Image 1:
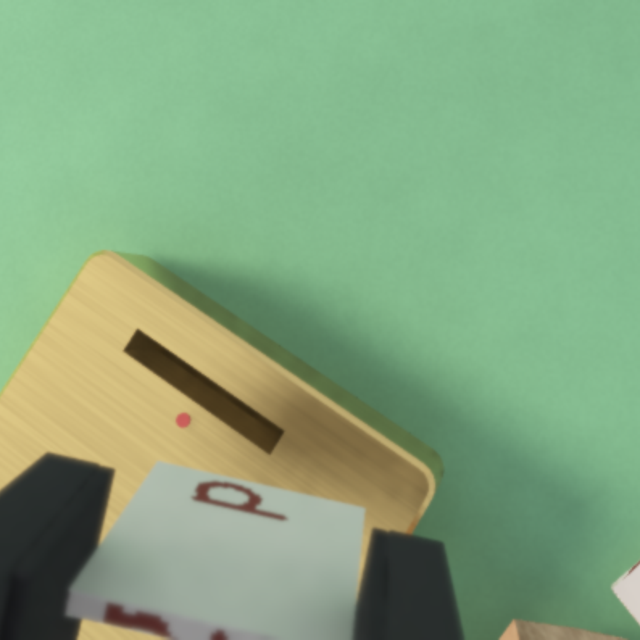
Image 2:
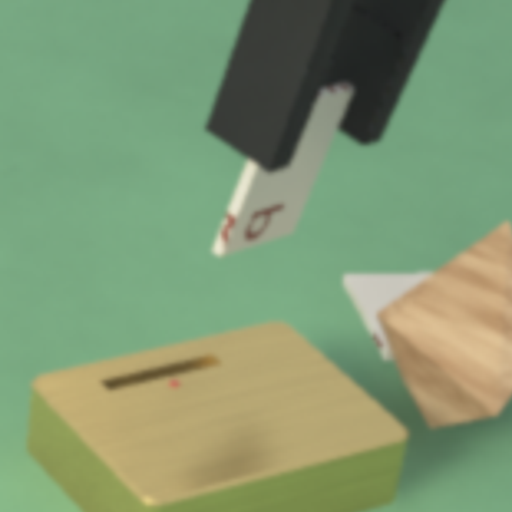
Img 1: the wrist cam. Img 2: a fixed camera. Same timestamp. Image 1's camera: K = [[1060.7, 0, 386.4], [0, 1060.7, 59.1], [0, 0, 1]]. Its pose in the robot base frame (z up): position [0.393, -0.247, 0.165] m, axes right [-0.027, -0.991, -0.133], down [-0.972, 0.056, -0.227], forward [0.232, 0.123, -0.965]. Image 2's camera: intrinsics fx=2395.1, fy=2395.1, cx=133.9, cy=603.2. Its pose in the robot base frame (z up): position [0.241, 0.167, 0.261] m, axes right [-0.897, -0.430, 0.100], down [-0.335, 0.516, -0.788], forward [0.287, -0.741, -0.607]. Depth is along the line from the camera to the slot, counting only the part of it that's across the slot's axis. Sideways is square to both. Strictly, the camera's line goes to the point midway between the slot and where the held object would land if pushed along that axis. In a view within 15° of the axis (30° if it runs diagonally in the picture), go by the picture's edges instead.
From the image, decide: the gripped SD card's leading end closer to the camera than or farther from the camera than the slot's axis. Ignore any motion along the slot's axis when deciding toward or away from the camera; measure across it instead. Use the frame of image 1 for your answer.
closer

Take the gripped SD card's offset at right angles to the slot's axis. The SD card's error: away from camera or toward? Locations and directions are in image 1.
Toward the camera.

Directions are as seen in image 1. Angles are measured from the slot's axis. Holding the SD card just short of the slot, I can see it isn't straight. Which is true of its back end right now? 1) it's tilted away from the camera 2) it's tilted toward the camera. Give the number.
2

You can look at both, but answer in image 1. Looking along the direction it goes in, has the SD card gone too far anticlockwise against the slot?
Yes

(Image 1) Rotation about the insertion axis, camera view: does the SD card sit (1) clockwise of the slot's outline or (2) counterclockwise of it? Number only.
2

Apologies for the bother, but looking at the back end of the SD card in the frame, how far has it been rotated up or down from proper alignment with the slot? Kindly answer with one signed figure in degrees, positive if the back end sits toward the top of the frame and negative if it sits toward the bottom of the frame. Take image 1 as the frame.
-13°

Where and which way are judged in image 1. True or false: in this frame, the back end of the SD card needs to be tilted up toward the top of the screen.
True
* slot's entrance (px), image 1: x=202, y=390
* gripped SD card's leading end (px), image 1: x=259, y=492
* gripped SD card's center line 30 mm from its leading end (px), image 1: x=210, y=623
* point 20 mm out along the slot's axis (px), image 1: x=152, y=402
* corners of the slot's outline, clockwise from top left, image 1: x=137, y=327, x=284, y=431, x=270, y=455, x=122, y=351
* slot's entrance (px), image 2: x=161, y=372
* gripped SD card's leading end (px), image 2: x=253, y=242
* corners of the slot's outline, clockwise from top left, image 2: x=99, y=380, x=212, y=354, x=222, y=363, x=109, y=390
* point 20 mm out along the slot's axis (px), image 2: x=173, y=282
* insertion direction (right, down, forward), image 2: [-0.10, 0.79, 0.61]
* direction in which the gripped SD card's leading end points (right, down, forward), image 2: [-0.32, 0.76, 0.57]
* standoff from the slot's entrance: 25 mm
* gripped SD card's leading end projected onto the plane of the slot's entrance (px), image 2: x=236, y=354
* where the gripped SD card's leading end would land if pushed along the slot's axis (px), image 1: x=305, y=462
